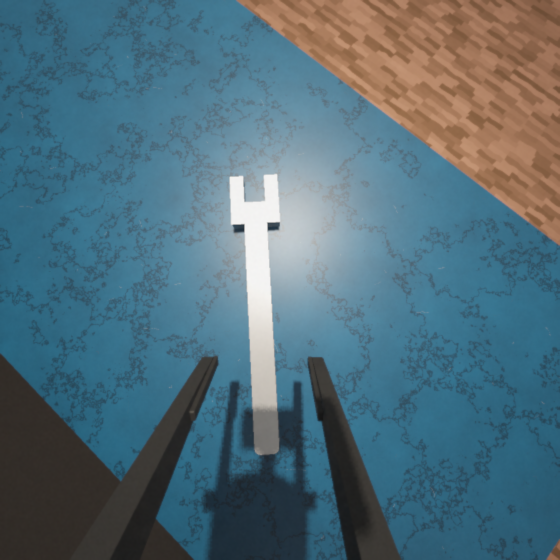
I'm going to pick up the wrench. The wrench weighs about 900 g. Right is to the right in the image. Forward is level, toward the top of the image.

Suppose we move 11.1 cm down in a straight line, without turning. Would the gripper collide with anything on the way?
Yes
